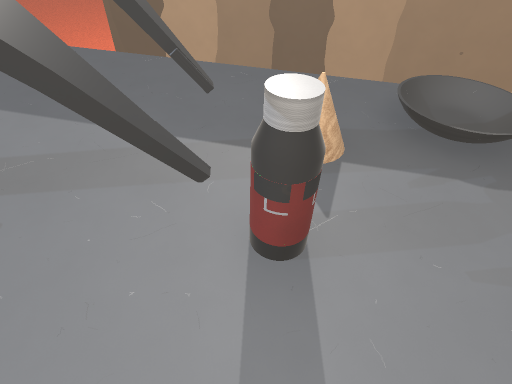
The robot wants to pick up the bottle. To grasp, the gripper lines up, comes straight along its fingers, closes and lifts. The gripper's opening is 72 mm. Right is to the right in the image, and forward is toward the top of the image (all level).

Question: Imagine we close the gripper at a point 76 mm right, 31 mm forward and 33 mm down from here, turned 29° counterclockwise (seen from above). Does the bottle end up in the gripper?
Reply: Yes
